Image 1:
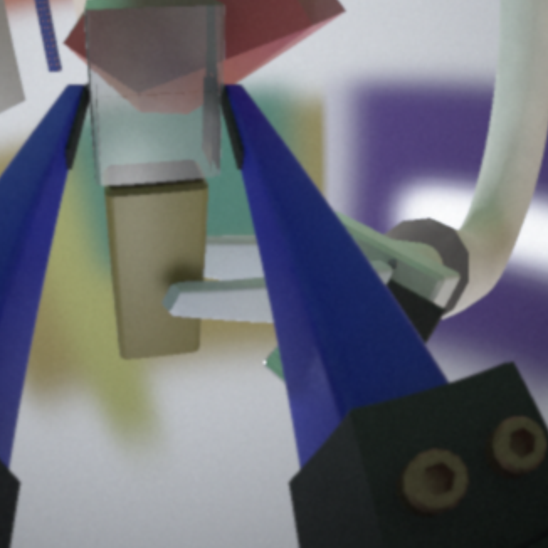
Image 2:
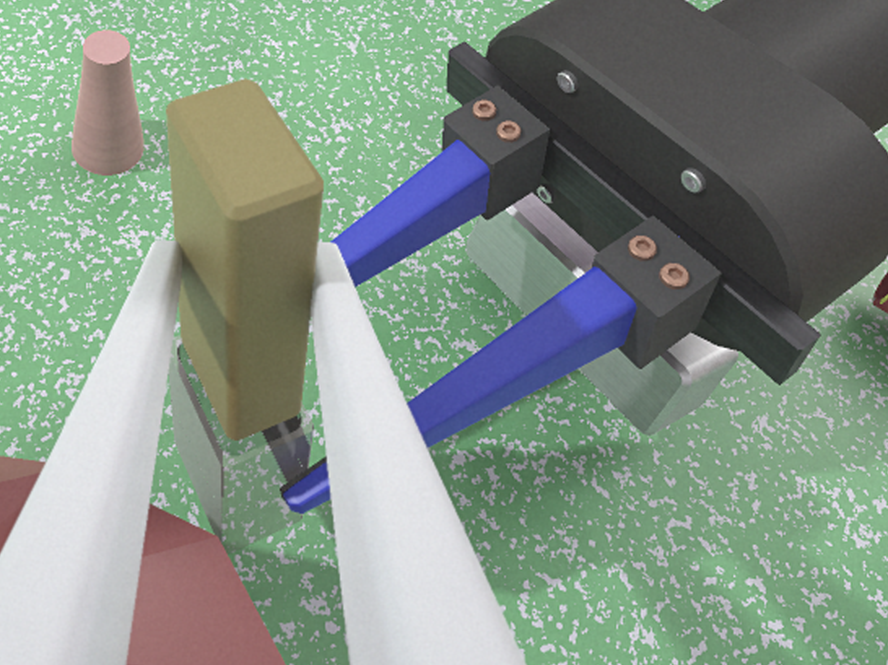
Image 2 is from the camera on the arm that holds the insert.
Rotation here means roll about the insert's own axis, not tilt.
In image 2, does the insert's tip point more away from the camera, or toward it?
Away
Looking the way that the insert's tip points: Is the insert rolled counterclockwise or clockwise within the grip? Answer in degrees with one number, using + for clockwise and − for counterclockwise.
-25
